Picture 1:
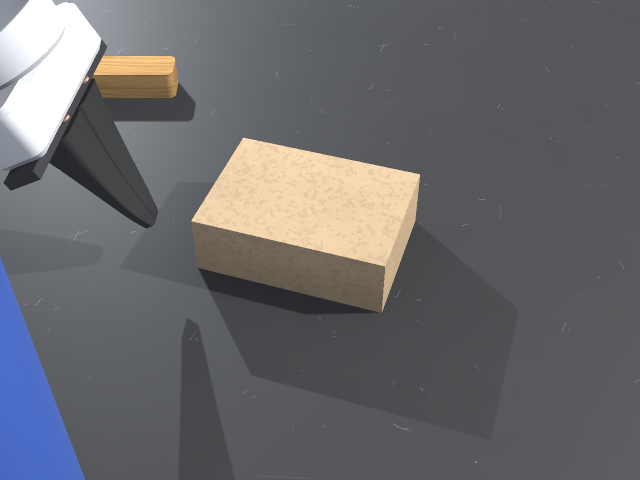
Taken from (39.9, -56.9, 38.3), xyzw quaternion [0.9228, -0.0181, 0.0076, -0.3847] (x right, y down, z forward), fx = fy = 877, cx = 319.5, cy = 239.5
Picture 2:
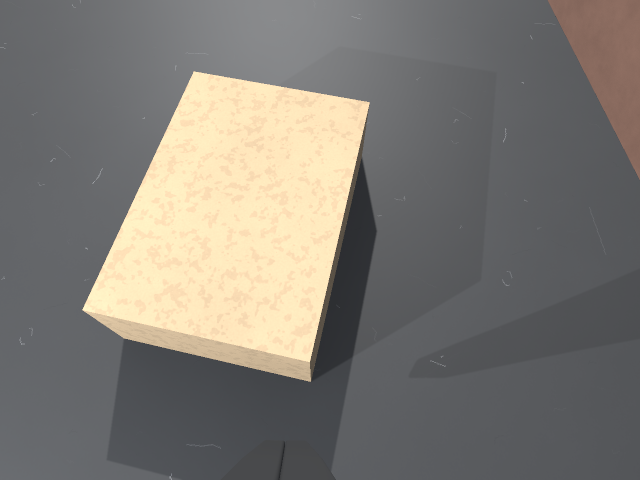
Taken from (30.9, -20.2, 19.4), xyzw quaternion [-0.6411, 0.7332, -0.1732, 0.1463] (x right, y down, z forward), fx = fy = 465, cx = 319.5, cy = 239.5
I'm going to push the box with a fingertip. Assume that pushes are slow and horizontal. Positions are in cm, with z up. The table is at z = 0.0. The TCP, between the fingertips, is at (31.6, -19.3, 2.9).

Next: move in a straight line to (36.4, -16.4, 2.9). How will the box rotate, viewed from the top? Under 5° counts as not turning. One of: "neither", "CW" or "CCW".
CW

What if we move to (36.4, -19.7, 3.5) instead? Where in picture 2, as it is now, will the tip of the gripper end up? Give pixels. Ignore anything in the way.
(281, 301)

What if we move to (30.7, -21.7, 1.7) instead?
(359, 467)
